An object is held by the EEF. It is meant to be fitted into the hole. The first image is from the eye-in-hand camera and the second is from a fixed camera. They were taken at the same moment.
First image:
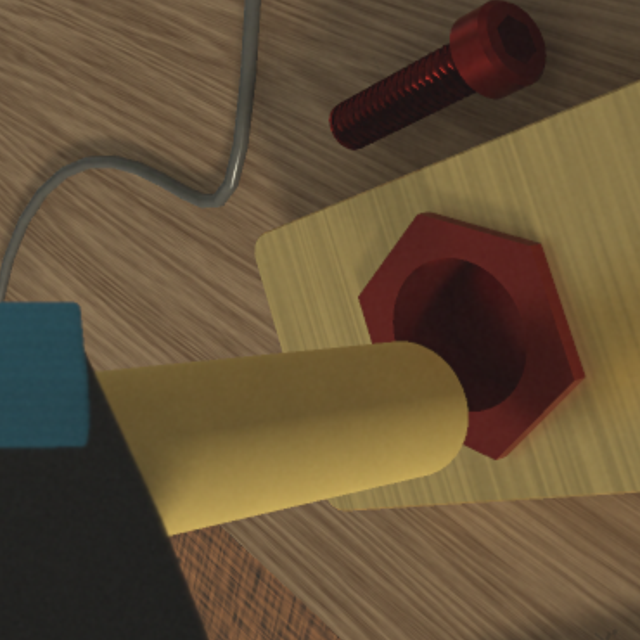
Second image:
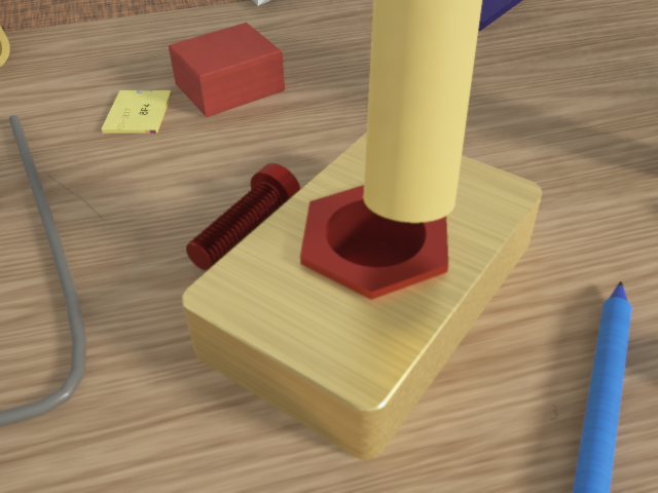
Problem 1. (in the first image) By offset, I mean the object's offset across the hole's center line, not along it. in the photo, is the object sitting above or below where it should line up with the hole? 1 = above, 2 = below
2
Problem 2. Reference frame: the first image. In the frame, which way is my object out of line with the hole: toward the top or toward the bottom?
bottom
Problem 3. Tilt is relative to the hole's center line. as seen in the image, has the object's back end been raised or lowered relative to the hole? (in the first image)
it's been raised.
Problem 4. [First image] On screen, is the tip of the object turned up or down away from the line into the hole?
down
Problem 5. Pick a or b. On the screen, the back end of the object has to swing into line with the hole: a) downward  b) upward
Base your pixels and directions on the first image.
a
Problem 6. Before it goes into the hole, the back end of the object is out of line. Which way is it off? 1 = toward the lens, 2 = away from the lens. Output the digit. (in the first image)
1
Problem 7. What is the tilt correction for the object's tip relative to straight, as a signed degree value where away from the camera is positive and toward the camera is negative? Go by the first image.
-11°
